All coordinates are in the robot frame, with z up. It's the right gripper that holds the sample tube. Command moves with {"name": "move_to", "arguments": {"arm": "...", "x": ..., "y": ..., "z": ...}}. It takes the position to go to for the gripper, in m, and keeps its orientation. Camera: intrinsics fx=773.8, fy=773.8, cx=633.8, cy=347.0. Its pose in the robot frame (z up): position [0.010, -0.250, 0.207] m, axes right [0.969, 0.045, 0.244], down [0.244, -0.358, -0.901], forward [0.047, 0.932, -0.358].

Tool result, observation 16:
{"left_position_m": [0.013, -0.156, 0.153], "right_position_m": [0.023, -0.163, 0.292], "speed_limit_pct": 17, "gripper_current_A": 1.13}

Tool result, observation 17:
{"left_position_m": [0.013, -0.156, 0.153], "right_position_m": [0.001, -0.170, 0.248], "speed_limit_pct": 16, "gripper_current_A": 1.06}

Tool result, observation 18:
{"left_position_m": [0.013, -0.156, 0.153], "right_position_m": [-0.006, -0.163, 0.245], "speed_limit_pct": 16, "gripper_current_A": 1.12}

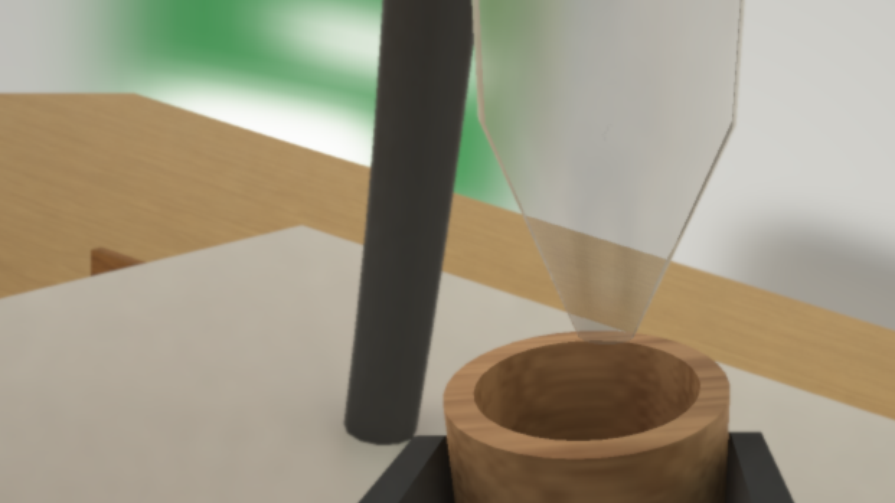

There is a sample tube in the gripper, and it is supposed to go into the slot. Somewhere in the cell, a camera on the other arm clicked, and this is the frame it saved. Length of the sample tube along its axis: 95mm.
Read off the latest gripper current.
1.12 A
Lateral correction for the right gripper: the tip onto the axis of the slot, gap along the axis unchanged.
{"name": "move_to", "arguments": {"arm": "right", "x": -0.009, "y": -0.160, "z": 0.244}}
